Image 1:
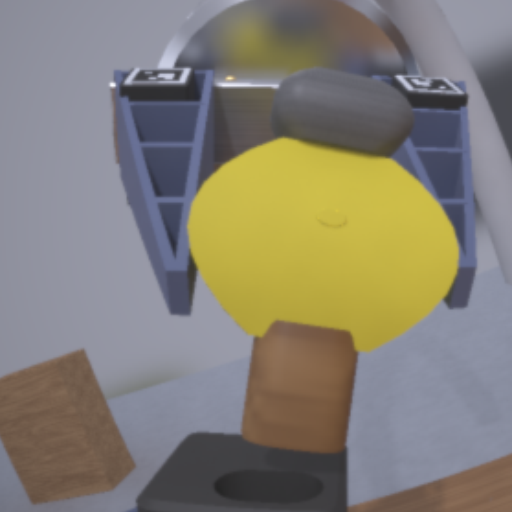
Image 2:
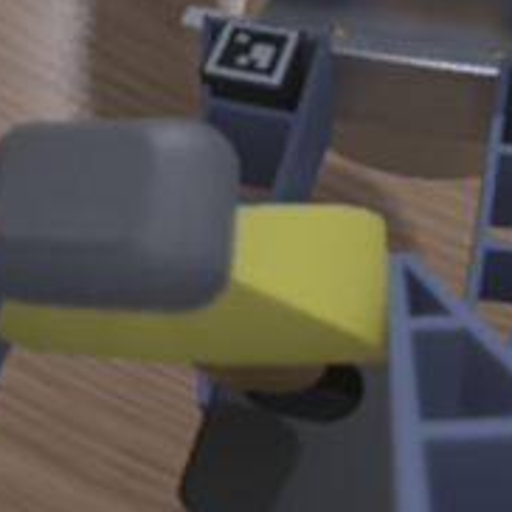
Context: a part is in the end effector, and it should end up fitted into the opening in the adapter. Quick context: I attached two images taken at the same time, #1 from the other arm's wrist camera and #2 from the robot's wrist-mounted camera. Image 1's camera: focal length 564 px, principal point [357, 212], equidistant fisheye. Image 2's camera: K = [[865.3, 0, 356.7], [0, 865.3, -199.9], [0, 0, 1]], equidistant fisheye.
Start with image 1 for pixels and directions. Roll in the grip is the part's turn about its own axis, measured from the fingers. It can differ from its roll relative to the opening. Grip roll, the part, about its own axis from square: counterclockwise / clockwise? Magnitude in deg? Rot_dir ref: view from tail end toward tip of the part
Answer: 1° counterclockwise
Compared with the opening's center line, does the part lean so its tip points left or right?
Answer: left
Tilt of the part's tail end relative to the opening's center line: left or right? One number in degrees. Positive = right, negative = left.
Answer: 9
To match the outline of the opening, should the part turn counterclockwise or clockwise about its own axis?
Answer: clockwise
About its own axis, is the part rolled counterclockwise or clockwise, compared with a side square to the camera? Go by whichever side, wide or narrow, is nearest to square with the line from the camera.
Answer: counterclockwise
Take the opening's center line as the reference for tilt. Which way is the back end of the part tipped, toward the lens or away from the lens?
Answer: Away from the lens
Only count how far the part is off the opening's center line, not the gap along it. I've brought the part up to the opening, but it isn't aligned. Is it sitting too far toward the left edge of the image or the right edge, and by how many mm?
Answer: The right edge, 4.3 mm
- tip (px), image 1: [292, 443]
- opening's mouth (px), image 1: [268, 485]
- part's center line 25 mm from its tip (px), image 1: [313, 293]
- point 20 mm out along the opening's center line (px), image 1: [263, 372]
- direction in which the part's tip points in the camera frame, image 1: [-0.13, 0.96, -0.24]
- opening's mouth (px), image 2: [302, 382]
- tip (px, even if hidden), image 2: [269, 357]
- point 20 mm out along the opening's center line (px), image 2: [294, 328]
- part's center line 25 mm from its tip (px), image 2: [212, 311]
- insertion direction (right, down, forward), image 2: [0.00, 0.87, 0.50]
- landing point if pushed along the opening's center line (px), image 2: [273, 376]
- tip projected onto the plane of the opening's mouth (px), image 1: [294, 486]
